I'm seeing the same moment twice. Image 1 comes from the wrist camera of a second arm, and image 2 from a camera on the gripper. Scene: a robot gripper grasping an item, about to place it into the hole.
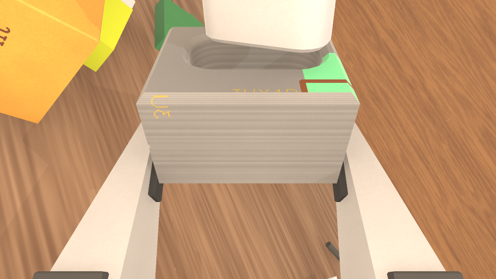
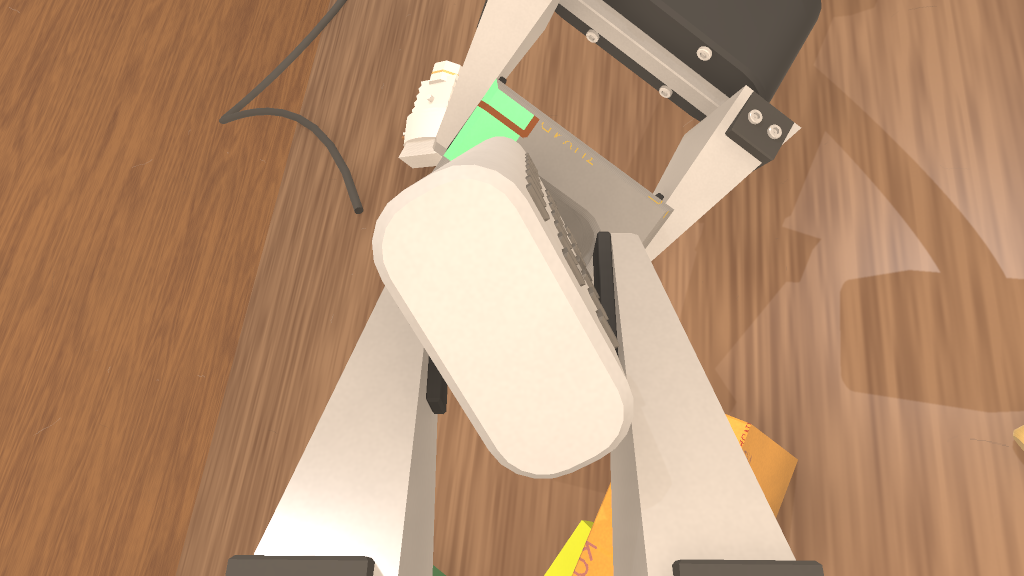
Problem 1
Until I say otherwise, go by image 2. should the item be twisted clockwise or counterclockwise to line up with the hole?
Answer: counterclockwise
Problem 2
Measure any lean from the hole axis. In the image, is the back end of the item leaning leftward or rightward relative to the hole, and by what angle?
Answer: Leftward, 2°
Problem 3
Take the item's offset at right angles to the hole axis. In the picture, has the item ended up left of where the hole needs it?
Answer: Yes
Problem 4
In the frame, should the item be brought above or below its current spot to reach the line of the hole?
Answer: Below
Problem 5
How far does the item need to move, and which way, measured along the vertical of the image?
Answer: 4.2 mm toward the bottom
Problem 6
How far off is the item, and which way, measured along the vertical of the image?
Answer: 4.2 mm toward the top
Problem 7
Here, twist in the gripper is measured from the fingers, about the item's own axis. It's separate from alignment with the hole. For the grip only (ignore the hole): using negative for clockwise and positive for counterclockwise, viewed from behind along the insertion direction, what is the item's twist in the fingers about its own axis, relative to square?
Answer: 29°
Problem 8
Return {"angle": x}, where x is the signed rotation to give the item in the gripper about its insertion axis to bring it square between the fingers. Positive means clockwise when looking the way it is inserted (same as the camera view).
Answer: {"angle": 29}
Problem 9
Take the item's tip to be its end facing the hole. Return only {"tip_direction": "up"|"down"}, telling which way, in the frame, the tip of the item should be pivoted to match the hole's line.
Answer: {"tip_direction": "down"}
